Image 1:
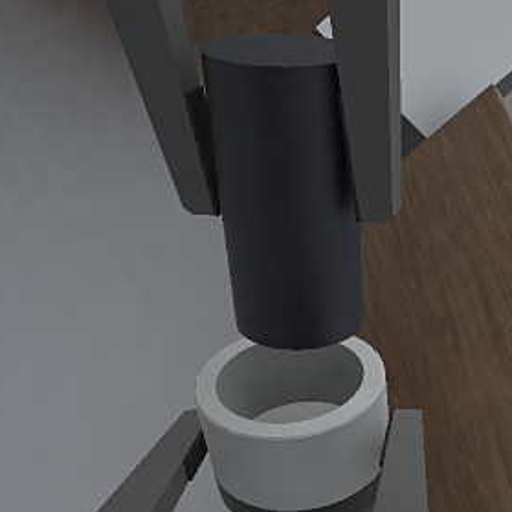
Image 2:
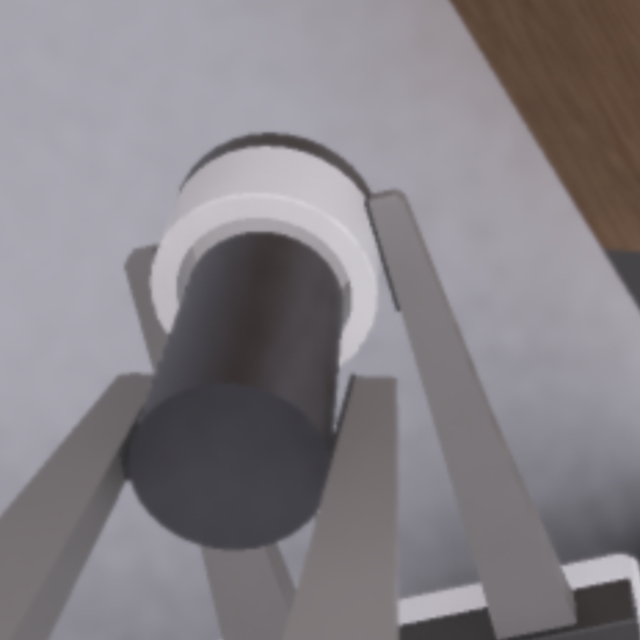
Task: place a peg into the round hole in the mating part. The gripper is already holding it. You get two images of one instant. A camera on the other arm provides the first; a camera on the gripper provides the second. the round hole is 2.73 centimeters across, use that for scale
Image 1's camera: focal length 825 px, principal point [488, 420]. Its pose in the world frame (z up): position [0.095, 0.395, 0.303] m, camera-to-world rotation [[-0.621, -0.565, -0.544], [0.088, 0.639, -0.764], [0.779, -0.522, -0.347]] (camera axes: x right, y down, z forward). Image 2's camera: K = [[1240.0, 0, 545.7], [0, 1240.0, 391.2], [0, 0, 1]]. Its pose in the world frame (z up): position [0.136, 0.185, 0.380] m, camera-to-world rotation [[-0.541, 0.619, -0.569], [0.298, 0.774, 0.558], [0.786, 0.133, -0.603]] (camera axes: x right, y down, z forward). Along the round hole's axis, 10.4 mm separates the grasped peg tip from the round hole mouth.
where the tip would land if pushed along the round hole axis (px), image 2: [272, 270]
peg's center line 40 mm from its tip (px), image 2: [235, 443]
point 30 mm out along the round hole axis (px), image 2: [242, 404]
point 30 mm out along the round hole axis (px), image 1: [266, 230]
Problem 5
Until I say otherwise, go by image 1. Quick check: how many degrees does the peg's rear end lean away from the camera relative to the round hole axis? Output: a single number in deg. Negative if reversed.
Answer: +4
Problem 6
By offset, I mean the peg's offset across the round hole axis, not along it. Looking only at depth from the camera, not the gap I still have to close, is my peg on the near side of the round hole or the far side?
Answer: It's on the far side.
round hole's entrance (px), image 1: [290, 376]
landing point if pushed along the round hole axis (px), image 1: [308, 364]
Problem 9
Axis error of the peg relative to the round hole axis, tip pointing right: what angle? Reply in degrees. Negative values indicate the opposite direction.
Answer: -4
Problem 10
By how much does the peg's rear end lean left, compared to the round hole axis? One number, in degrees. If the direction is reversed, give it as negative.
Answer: -4
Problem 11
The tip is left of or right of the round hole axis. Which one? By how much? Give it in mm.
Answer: right, 3.6 mm
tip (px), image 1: [301, 318]
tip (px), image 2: [265, 303]
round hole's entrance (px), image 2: [265, 295]
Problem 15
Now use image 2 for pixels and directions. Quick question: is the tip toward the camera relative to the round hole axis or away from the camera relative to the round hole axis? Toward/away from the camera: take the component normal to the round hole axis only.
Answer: toward
